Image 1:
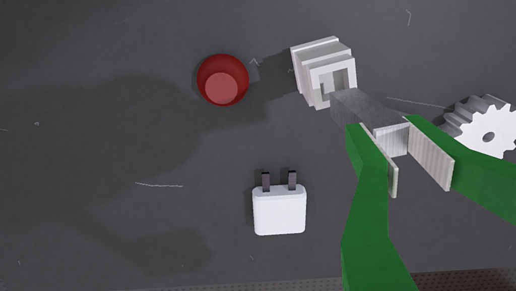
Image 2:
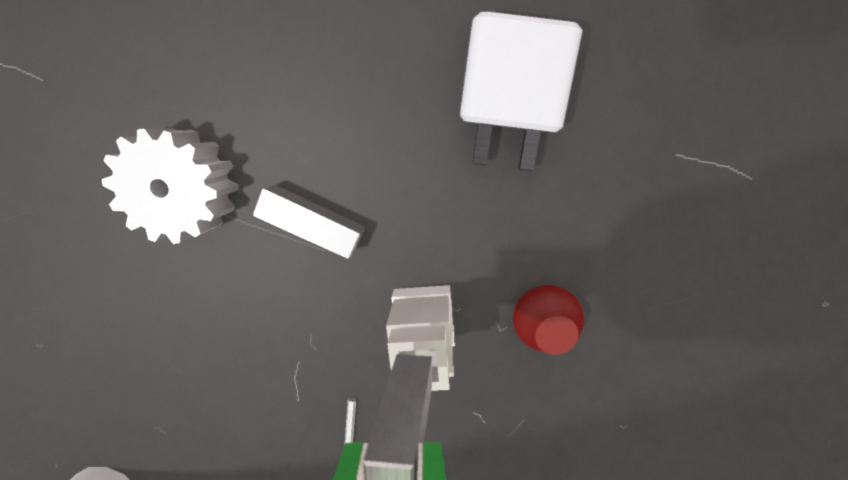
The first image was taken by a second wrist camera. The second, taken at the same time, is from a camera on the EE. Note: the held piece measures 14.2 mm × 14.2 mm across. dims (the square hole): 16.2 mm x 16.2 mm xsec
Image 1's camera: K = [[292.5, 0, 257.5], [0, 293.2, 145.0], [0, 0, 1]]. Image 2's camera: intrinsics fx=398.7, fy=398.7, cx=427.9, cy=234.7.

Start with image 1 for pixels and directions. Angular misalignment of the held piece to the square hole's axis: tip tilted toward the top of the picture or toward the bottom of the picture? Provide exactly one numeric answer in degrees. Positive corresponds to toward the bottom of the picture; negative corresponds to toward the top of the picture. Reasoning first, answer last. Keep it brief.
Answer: Tip at (342, 101)
50 mm back along its center line: (389, 141)
If it were straight, that would be at (380, 147)
The difference has a component of 5.9 px toward the top of the picture
At about 2.33 px/mm, that's 5.9 / 2.33 = 2.5 mm
Its tail end leans asin(2.5 / 50) = 3° that way, so its tip points toward the bottom of the picture
=> 3
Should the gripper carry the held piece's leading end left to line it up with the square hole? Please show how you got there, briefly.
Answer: Tip at (342, 101), square hole at (334, 85)
Gap along the axis ≈ 10.6 mm
Pushed straight in, it lands at (336, 95)
Its miss has a component of 3.4 px right
Scale that way ≈ 1.75 px/mm
Offset = 3.4 / 1.75 = 1.9 mm
=> yes
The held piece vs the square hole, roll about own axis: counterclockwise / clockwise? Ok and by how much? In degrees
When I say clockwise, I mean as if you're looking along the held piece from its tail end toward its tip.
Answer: 5 degrees clockwise
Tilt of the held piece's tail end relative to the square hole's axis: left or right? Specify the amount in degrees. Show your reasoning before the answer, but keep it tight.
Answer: Tip at (342, 101)
50 mm back along its center line: (389, 141)
If it were straight, that would be at (380, 147)
The difference has a component of 8.0 px right
At about 2.53 px/mm, that's 8.0 / 2.53 = 3.2 mm
Its tail end leans asin(3.2 / 50) = 4° that way, so its tip points left
=> 4 degrees right
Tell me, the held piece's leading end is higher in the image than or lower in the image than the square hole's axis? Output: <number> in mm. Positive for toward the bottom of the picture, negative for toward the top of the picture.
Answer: 5.9
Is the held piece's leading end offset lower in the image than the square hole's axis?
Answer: yes
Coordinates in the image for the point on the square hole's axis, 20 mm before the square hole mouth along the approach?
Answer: (345, 97)
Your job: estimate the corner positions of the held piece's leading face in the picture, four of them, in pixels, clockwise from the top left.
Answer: (330, 92), (353, 88), (353, 110), (331, 114)
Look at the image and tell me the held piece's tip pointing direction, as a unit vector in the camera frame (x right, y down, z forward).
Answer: [-0.11, -0.44, 0.89]
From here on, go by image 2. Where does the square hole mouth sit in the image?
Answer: (418, 366)
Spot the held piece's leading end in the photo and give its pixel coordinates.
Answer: (414, 369)
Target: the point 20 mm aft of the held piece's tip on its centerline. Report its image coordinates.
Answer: (406, 404)
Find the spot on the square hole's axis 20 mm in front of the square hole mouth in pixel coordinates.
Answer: (415, 397)
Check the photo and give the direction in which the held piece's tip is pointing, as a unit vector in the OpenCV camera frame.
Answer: [0.11, -0.31, 0.94]
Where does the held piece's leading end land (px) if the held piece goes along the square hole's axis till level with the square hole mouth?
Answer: (416, 354)
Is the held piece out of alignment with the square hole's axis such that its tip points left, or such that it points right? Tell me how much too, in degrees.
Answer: 4 degrees right
